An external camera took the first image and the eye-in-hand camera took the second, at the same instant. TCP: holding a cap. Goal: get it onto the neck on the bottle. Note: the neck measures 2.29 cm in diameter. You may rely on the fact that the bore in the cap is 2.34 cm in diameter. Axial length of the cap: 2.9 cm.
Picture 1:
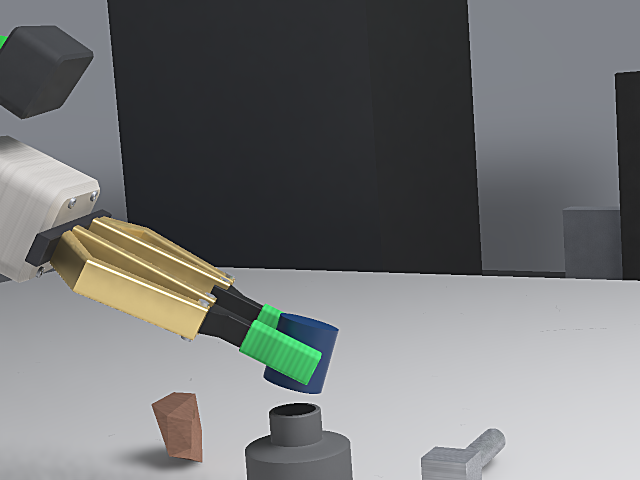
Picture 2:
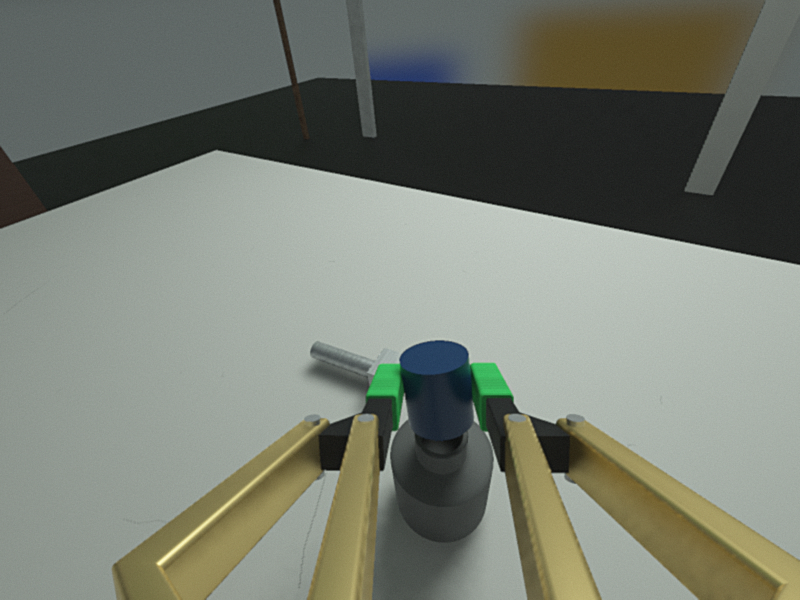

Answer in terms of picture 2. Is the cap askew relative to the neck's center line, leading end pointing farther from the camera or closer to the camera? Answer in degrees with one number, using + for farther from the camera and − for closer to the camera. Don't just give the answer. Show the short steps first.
Leading end at [441, 418]
20 mm back along its center line: [435, 375]
If it were straight, that would be at [441, 387]
The difference has a component of 13.8 px farther from the camera
At about 2.11 px/mm, that's 13.8 / 2.11 = 6.5 mm
Its back end leans asin(6.5 / 20) = 19° that way, so its leading end points closer to the camera
Final answer: -19
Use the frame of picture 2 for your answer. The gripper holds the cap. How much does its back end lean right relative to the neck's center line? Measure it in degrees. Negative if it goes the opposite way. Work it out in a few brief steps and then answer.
Leading end at [441, 418]
20 mm back along its center line: [435, 375]
If it were straight, that would be at [441, 387]
The difference has a component of 5.2 px left
At about 2.65 px/mm, that's 5.2 / 2.65 = 2.0 mm
Its back end leans asin(2.0 / 20) = 6° that way, so its leading end points right
Final answer: -6
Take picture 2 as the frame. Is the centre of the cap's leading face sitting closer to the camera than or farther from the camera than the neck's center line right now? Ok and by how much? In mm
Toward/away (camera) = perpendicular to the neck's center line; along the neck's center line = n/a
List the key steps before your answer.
Picture 2: leading end at [441, 418], neck at [441, 432]
Picture 1: leading end at [292, 384], neck at [294, 409]
Let g be the gap along the axis, d the offset away from picture 2's camera, and s the offset to the right in picture 2
s ≈ 0.0 mm
In picture 2 it looks 5.6 mm out along the axis: 0.52 g + 0.86 d = 5.6
In picture 1 it looks 10.9 mm out along the axis: 0.96 g - 0.04 d - 0.26 s = 10.9
Solving: g = 11.3 mm, d = -0.3 mm
Final answer: closer, 0.3 mm
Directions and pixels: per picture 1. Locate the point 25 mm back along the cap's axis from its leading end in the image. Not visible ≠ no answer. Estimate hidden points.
[307, 329]
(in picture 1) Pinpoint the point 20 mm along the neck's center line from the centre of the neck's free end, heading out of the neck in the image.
[291, 365]
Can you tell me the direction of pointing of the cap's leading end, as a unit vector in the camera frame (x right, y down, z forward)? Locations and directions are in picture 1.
[-0.27, 0.96, 0.05]
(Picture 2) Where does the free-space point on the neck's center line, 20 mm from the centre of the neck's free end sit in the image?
[441, 404]
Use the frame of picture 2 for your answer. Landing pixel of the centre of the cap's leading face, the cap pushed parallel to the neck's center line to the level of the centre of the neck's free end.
[441, 433]
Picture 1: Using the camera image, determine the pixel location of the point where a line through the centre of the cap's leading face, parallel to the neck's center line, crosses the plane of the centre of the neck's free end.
[294, 409]
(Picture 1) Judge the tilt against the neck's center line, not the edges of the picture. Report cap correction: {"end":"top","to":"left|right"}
{"end":"top","to":"left"}
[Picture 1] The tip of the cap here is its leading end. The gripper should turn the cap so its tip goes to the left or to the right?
So the tip goes to the right.
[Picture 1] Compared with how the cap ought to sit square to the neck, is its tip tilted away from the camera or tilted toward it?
Toward it
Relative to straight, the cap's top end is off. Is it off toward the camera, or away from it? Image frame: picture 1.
away
